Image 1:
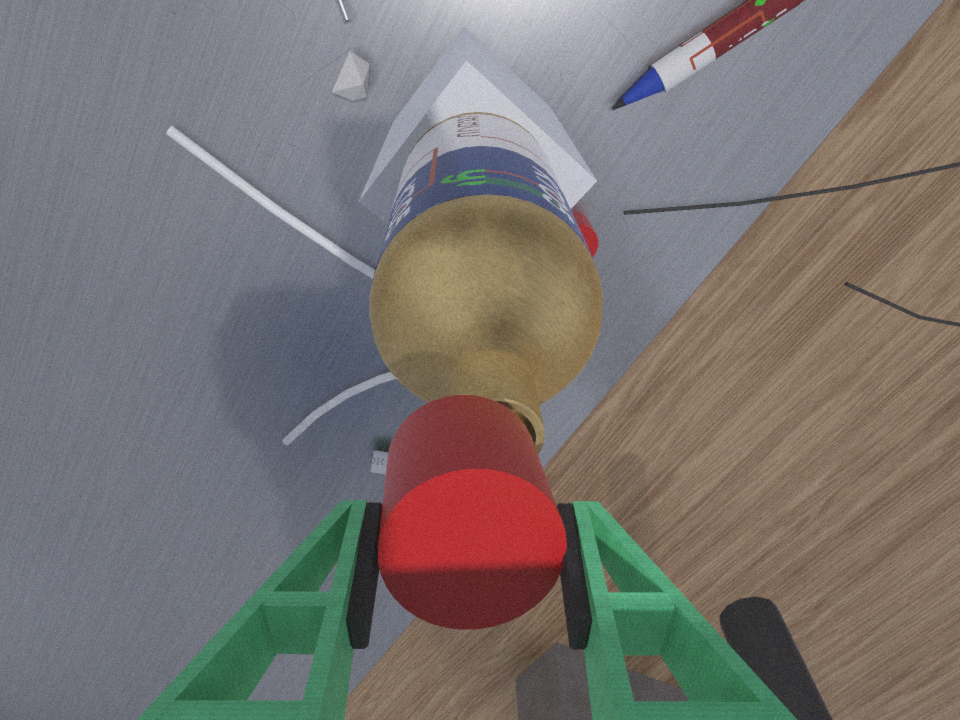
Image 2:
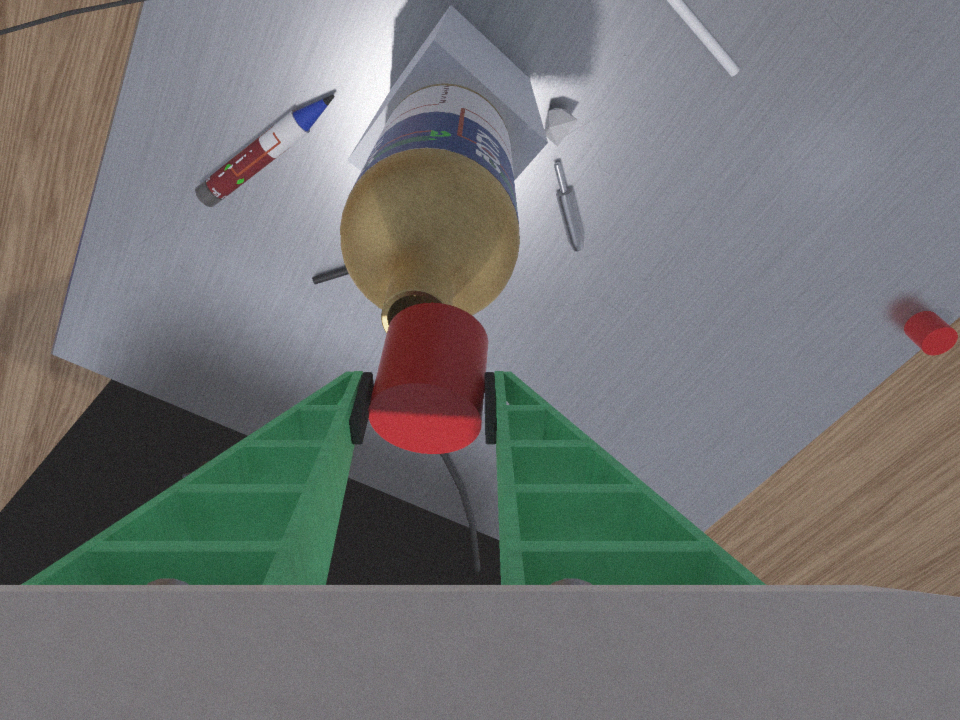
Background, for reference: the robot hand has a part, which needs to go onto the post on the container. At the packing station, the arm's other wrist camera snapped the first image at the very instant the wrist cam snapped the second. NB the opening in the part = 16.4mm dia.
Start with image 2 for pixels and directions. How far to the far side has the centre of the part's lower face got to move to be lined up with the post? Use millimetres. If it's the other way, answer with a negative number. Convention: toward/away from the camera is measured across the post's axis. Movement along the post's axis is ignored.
-0.1

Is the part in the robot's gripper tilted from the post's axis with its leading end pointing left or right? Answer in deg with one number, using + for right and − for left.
1

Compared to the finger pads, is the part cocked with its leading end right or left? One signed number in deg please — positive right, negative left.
4

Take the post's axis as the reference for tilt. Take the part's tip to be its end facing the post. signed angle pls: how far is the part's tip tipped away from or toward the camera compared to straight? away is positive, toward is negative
-13°

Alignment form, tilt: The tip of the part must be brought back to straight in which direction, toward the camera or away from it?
The tip must be brought back 13° away from the camera.

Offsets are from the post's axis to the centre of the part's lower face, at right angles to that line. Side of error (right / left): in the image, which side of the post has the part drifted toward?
Right

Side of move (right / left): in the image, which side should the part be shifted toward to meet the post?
Left
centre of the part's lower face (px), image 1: (461, 462)
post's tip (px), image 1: (495, 439)
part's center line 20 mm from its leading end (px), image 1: (472, 545)
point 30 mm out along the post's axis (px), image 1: (507, 606)
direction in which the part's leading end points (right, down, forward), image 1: [-0.08, -0.33, 0.94]
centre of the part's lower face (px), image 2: (437, 339)
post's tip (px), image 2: (415, 320)
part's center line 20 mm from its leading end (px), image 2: (425, 414)
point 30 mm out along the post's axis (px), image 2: (400, 405)
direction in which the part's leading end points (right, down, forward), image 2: [0.07, -0.73, 0.68]
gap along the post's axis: 6.3 mm
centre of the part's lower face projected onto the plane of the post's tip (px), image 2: (439, 324)
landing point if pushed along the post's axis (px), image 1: (461, 434)

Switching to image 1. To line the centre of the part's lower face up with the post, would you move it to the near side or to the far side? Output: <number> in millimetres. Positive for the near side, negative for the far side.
-1.2

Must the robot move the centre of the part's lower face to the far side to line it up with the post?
yes

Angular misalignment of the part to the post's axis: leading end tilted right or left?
left
